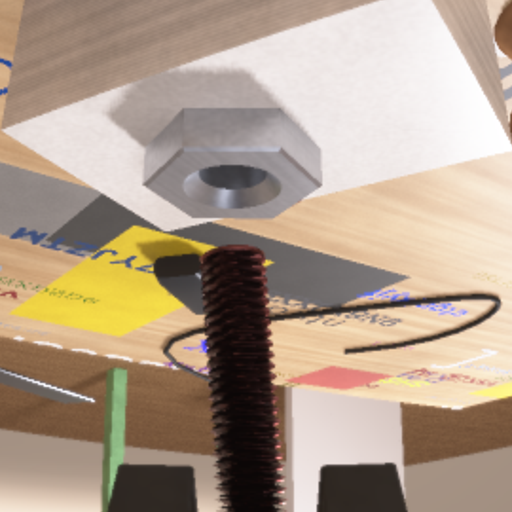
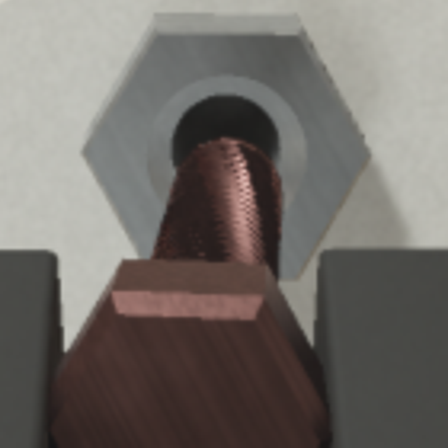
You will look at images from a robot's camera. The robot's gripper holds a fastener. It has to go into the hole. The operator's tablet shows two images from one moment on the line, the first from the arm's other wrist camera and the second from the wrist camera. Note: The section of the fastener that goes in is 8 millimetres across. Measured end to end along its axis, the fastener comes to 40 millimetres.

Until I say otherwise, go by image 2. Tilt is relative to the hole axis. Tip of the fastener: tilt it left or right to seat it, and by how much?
Left by 4°

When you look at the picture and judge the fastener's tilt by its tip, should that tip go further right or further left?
The tip should go further left.

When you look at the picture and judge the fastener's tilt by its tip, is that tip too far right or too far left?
The tip is too far right.

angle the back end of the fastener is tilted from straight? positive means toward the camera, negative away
+2°
